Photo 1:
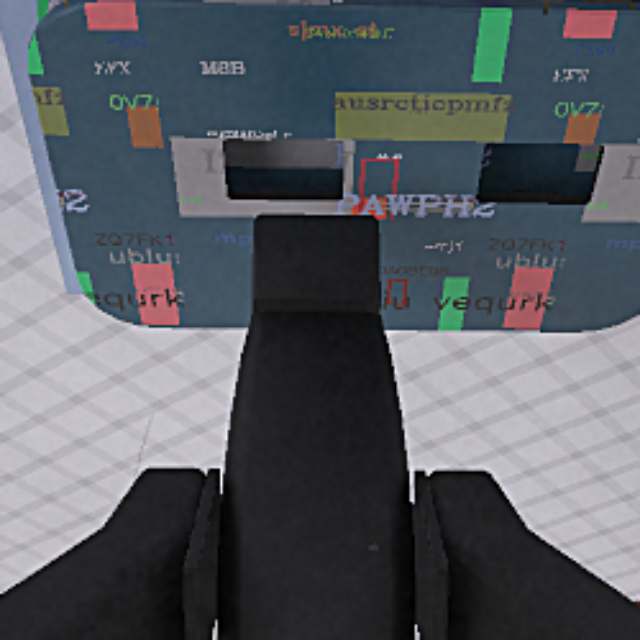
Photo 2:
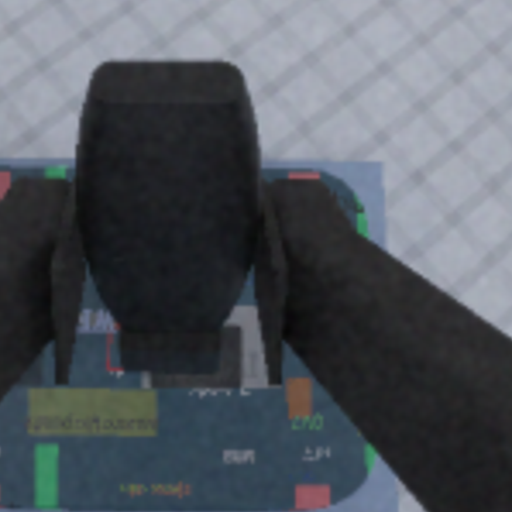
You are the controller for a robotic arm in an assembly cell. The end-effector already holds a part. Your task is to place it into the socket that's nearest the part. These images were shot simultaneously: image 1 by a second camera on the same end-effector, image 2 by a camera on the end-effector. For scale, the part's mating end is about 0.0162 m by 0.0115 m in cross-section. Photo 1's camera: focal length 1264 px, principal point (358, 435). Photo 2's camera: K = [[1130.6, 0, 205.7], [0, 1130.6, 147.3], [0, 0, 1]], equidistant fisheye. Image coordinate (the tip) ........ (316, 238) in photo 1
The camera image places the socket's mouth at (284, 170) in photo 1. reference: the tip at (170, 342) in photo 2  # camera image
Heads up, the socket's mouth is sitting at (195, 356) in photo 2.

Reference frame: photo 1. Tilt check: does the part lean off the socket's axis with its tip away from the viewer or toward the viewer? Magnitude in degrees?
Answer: toward, 7 degrees
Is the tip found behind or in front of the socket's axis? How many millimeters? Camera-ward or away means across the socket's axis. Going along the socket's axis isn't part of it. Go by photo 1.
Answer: behind, 0.1 mm
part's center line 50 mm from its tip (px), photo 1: (316, 597)
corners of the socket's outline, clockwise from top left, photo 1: (222, 138), (344, 140), (343, 201), (227, 199)
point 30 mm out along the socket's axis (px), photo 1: (279, 344)
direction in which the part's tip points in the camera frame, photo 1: [-0.01, -0.90, 0.43]
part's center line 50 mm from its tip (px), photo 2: (169, 218)
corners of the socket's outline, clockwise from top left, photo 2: (149, 324), (241, 324), (242, 388), (149, 388)
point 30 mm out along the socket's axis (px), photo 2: (200, 321)
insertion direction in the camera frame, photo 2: [-0.03, 0.35, 0.93]
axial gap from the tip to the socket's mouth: 12.2 mm
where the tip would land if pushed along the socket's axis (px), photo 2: (170, 355)
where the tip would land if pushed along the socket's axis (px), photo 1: (317, 172)
